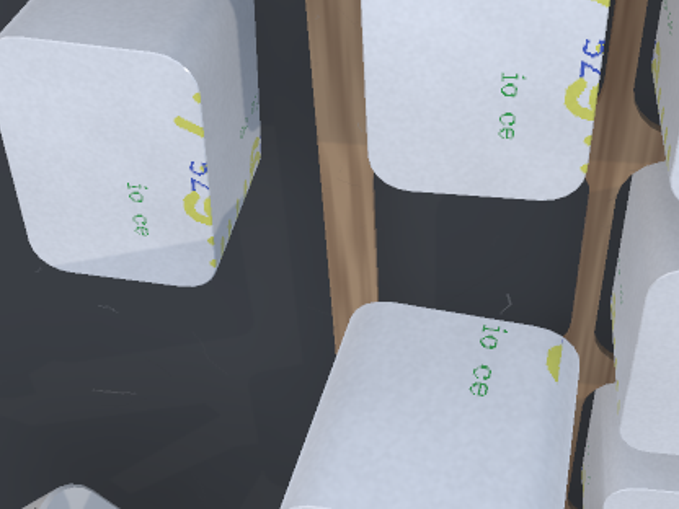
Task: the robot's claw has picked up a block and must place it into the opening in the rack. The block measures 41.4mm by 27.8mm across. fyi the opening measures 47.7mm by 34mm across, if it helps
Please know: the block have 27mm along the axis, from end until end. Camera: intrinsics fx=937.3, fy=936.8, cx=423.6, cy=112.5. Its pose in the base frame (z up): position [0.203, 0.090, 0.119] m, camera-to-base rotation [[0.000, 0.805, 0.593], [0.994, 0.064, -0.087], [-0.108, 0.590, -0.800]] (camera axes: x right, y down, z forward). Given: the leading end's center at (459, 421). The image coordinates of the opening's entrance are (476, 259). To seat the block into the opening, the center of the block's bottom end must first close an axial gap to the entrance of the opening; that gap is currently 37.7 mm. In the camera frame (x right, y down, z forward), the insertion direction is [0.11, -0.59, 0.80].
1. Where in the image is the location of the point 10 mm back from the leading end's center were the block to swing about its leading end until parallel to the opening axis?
(453, 493)
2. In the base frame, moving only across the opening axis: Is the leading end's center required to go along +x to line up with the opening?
Yes
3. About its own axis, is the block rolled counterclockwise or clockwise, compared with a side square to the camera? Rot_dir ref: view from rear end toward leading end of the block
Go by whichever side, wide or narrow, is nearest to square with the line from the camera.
Counterclockwise
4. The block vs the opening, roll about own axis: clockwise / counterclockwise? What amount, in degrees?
0°
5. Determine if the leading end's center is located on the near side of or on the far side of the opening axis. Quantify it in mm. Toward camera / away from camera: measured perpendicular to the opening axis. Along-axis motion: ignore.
Near side, 8 mm
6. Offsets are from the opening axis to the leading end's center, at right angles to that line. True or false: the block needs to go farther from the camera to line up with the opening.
True
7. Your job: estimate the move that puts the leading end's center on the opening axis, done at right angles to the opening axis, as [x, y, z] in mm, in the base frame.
[8.5, 0.1, 0.0]
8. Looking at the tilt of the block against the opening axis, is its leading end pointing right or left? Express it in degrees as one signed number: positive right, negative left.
6
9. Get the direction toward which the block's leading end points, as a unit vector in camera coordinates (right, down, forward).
[0.22, -0.58, 0.78]
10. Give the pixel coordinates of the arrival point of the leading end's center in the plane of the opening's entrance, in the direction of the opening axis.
(477, 221)
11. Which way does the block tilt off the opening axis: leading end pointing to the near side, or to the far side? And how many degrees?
0°
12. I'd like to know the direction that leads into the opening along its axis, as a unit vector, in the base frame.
[0.00, 0.00, -1.00]
